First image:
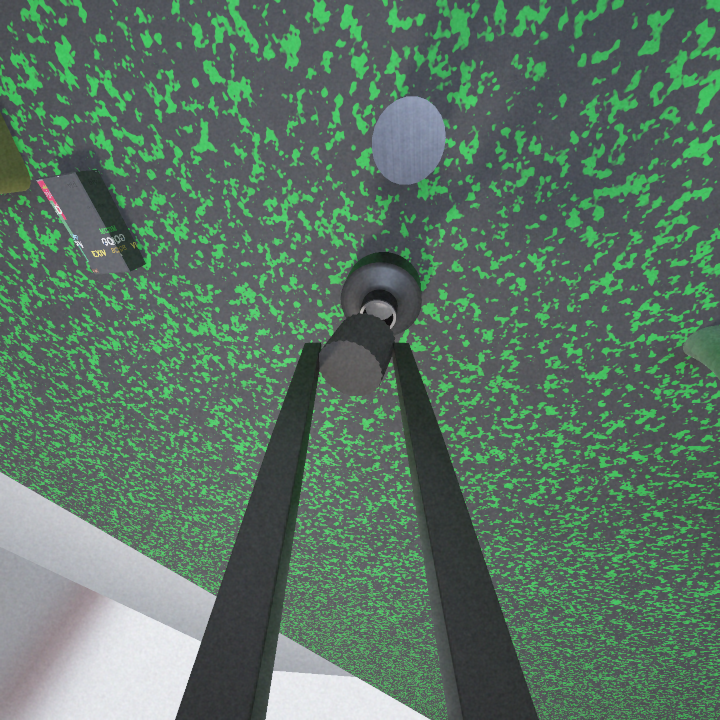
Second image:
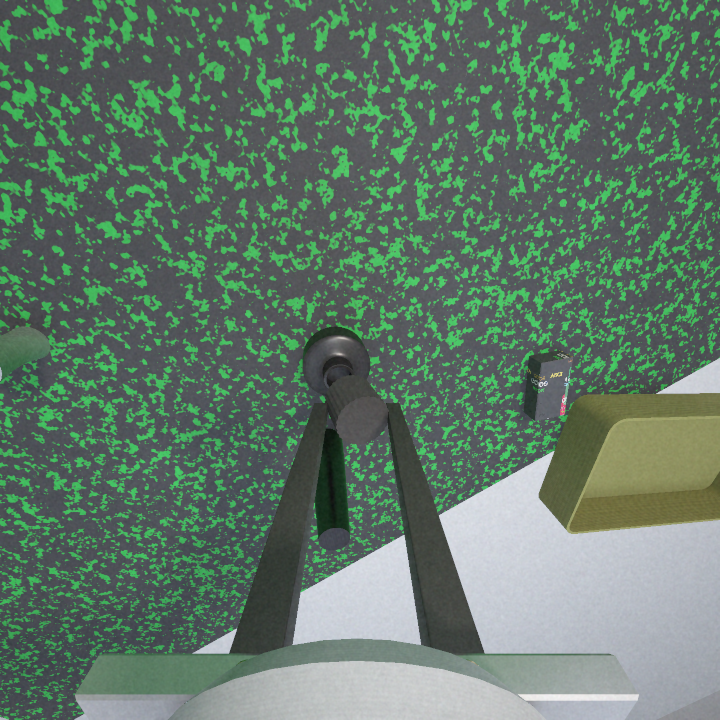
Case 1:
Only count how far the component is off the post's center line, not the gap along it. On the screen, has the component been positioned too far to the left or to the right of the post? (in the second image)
It has been positioned too far to the right.
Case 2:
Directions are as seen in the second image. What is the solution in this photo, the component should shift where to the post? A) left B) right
A
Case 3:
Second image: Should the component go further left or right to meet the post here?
left
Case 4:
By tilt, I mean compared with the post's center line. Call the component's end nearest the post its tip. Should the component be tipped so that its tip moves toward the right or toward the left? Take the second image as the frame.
Its tip should move toward the right.
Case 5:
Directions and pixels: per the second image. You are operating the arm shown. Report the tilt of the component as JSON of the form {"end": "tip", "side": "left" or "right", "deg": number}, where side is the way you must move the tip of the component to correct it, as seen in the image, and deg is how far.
{"end": "tip", "side": "right", "deg": 9.8}
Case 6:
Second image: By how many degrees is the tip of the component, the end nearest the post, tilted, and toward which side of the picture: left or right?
9.8° to the left
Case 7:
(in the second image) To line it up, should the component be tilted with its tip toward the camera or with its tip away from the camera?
Tilt it 2.1° with its tip away from the camera.
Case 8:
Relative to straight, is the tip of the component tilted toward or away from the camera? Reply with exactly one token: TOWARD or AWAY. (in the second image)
TOWARD
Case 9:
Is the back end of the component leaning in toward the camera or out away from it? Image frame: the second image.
away
